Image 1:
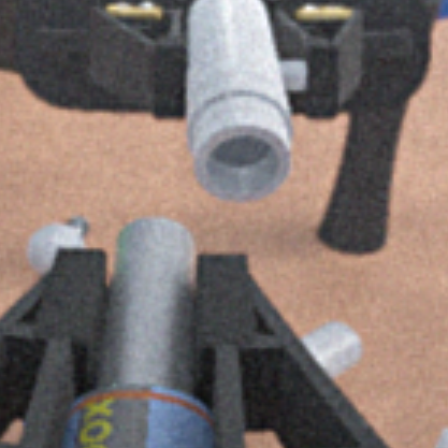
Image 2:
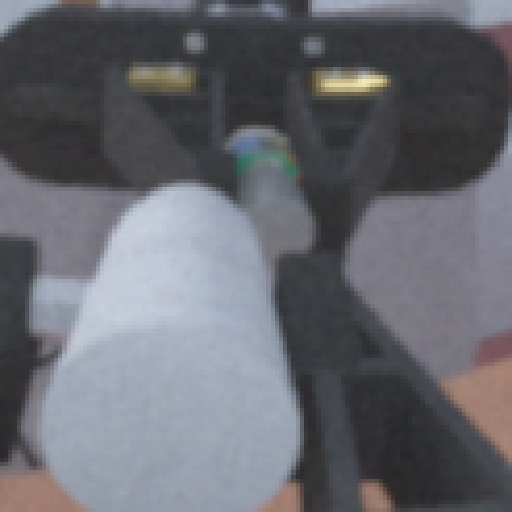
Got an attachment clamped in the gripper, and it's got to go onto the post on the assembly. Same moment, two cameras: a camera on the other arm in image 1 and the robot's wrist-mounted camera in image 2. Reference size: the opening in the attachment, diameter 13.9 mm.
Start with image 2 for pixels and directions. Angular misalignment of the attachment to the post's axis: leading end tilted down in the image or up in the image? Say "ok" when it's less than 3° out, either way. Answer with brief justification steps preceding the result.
Leading end at (186, 241)
50 mm back along its center line: (177, 349)
If it were straight, that would be at (177, 349)
The difference has a component of 0.0 px up in the image
At about 8.07 px/mm, that's 0.0 / 8.07 = 0.0 mm
Its back end leans asin(0.0 / 50) = 0° that way
Final answer: ok
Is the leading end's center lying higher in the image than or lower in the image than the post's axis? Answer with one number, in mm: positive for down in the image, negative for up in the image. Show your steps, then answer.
Leading end at (186, 241), post at (277, 232)
Gap along the axis ≈ 21.5 mm
Pushed straight on, it lands at (188, 212)
Its miss has a component of 20.3 px up in the image
Scale that way ≈ 5.19 px/mm
Offset = 20.3 / 5.19 = 3.9 mm
Final answer: -3.9
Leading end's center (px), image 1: (242, 165)
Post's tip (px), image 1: (155, 246)
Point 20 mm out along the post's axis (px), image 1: (160, 182)
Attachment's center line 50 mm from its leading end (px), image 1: (231, 56)
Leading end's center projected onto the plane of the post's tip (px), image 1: (249, 233)
